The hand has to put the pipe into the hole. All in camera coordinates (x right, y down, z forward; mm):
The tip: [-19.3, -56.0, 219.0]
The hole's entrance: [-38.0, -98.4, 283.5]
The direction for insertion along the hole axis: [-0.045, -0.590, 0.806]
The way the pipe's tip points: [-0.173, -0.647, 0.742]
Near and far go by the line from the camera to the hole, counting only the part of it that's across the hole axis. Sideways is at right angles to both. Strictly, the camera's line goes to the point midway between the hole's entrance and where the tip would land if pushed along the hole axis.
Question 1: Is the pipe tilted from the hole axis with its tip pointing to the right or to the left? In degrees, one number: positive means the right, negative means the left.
-8.2
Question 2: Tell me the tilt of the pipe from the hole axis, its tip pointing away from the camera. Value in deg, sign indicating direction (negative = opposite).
-3.3
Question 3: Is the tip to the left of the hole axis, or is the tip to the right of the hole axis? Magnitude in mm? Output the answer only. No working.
Right, 14 mm
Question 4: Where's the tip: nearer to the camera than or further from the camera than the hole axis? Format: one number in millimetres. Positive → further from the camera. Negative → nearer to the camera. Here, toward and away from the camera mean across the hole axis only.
-7
